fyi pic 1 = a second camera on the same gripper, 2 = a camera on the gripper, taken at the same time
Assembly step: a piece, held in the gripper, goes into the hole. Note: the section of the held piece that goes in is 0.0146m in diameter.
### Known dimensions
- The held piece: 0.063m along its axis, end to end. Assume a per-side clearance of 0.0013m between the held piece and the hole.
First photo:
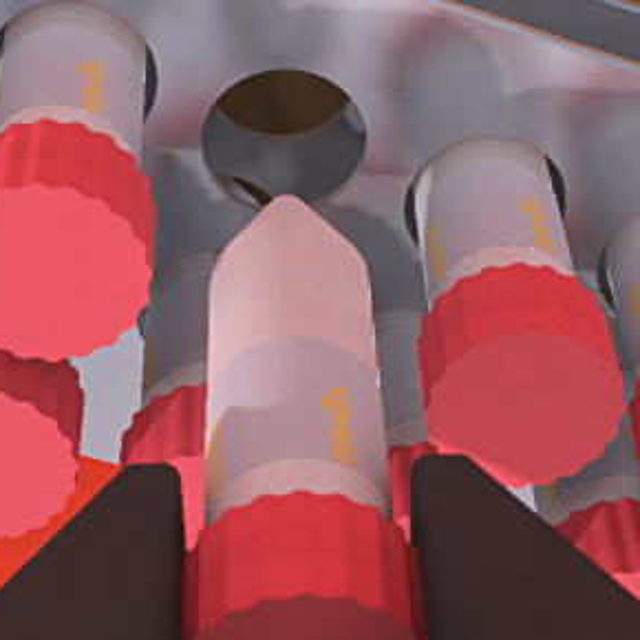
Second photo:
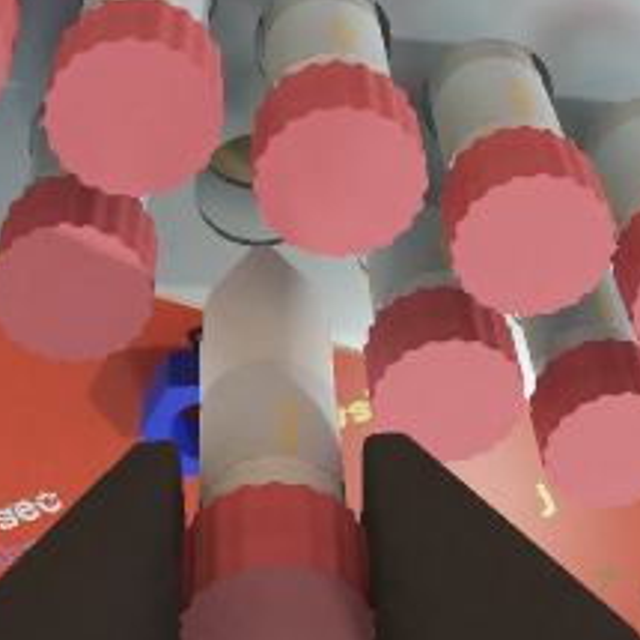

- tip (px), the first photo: (286, 211)
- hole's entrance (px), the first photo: (284, 144)
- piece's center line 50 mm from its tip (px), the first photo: (300, 563)
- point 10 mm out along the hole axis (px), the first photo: (286, 195)
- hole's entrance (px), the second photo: (260, 191)
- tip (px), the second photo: (262, 256)
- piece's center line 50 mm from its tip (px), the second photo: (273, 538)
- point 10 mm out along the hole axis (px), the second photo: (261, 231)
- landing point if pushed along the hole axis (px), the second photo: (260, 197)
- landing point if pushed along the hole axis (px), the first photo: (283, 135)
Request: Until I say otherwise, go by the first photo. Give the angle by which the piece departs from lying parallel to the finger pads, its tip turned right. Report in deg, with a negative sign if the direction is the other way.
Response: 0
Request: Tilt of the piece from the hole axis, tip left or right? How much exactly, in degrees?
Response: 0 degrees
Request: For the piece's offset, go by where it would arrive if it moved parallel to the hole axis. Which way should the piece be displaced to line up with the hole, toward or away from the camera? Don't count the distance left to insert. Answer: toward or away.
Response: away
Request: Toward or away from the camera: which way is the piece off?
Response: Toward the camera
